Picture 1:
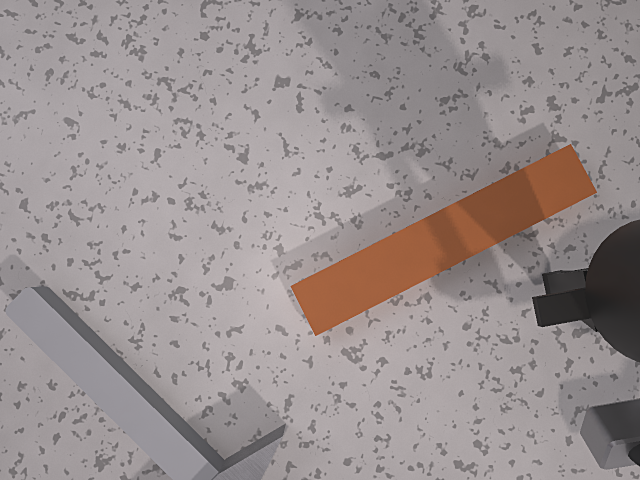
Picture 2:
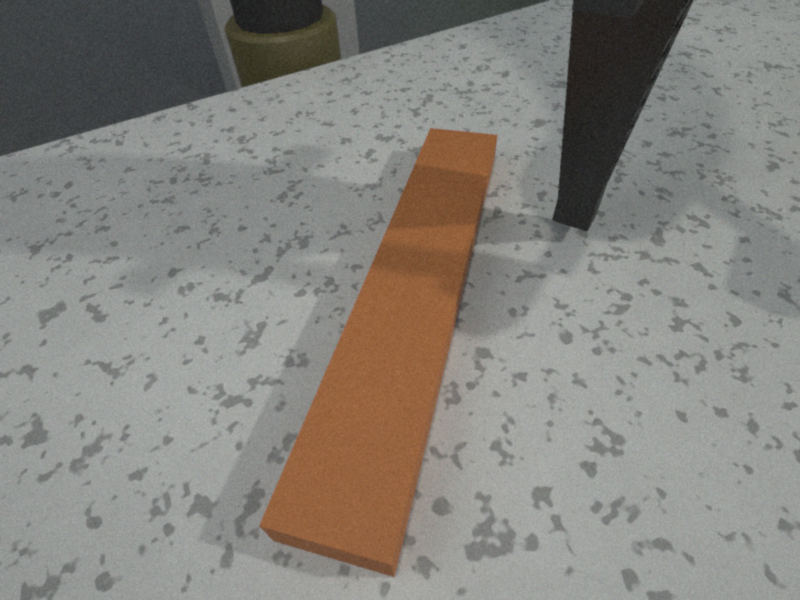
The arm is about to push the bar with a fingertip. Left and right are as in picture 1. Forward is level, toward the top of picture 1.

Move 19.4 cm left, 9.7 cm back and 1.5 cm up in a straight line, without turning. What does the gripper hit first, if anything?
The hammer
